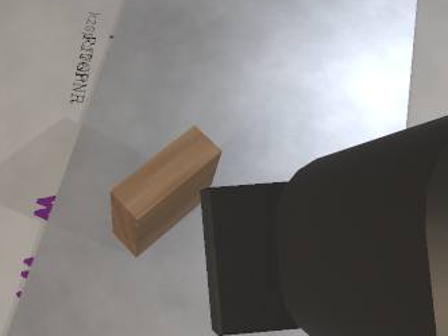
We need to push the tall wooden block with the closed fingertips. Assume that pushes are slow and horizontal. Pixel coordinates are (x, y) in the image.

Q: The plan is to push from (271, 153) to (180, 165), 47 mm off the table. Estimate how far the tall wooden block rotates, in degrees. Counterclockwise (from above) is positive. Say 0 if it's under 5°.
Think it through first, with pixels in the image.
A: In the image, it goes mostly left.
The center of mass is at (163, 194). Projected to the push's height, it's at (165, 183).
The push's line passes above the center of mass.
Pushing left, above the center of mass, turns it counterclockwise.
Answer: 16
